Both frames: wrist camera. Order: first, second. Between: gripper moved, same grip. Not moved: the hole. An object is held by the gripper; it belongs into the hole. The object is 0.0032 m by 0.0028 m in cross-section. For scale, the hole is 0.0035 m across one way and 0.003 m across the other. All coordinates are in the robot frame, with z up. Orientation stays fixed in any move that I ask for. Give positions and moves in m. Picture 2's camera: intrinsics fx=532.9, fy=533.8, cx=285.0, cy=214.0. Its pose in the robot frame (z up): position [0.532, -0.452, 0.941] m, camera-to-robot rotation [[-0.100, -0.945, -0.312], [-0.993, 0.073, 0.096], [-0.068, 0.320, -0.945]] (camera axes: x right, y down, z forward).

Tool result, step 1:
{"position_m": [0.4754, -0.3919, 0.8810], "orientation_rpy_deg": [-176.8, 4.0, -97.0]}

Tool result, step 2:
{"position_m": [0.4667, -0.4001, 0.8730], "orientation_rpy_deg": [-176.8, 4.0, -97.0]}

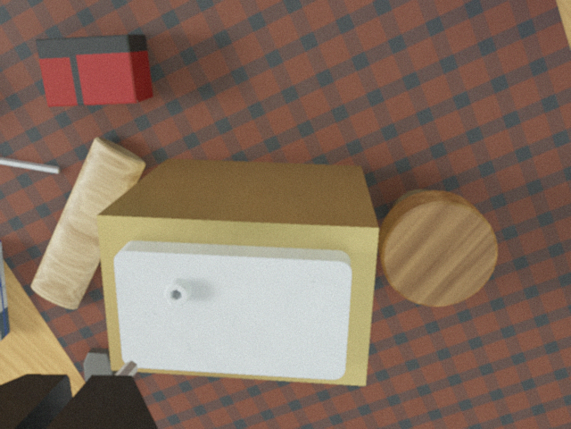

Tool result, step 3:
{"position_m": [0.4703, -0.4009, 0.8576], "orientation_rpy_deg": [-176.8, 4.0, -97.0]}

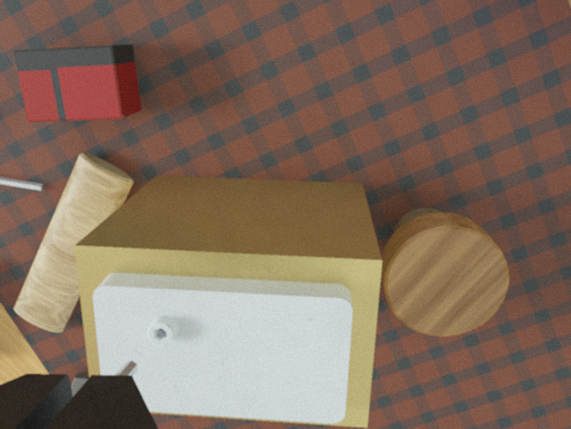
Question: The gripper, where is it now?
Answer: [0.4703, -0.4009, 0.8576]

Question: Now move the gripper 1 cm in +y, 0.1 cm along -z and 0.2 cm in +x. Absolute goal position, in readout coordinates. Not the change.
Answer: [0.4723, -0.3909, 0.8566]
